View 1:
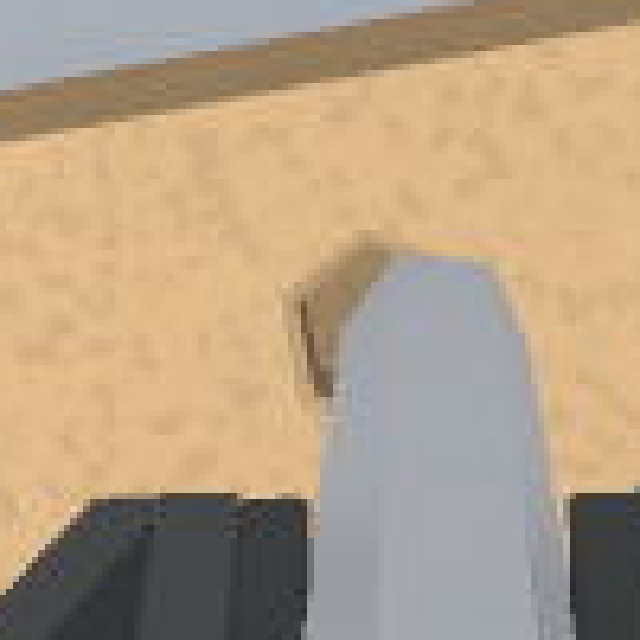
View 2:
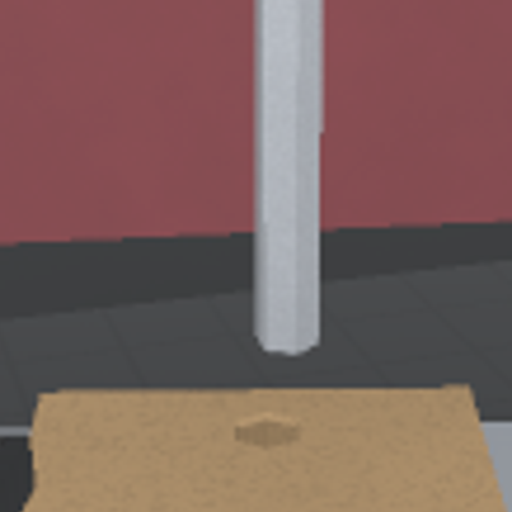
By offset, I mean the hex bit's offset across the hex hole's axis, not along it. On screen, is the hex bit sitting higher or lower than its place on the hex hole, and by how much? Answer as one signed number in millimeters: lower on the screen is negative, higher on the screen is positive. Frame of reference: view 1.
+1.2 mm

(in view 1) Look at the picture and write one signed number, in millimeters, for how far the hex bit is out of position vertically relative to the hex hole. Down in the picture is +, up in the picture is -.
-1.2 mm

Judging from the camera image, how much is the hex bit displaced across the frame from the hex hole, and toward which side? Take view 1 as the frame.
1.9 mm toward the right

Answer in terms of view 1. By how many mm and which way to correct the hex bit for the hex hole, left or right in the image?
1.9 mm left

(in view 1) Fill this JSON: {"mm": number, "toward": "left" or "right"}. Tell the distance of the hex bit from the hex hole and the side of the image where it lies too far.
{"mm": 1.9, "toward": "right"}

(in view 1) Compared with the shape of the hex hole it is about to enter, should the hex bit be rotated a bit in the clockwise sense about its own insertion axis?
Yes

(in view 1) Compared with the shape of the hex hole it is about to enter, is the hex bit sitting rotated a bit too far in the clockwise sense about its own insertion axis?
No

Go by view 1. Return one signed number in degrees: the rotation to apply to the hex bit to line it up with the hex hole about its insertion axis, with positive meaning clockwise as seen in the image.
13
